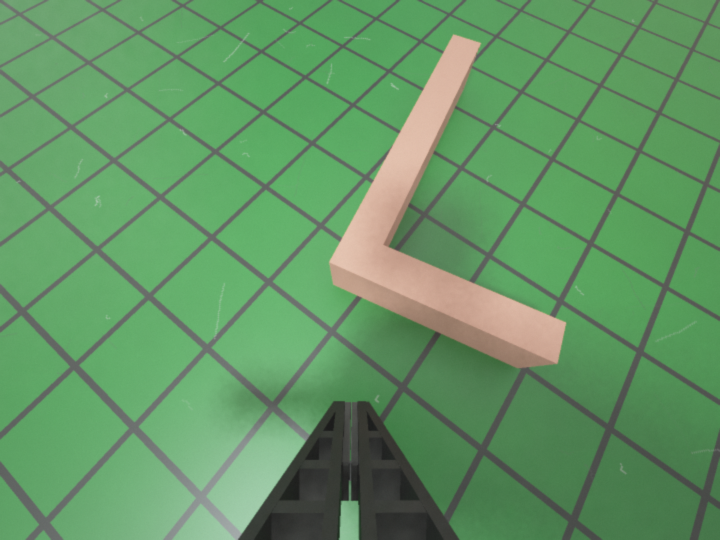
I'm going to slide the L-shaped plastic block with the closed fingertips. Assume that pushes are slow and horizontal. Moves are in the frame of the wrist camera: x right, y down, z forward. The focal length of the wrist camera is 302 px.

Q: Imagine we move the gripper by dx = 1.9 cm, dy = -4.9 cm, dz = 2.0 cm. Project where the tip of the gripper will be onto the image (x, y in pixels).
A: (401, 265)

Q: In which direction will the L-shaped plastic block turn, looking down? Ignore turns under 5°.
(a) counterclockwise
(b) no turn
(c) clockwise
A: b

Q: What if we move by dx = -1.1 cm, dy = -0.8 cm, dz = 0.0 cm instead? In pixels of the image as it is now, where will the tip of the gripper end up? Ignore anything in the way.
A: (316, 391)

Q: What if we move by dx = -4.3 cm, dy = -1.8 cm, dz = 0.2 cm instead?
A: (220, 359)
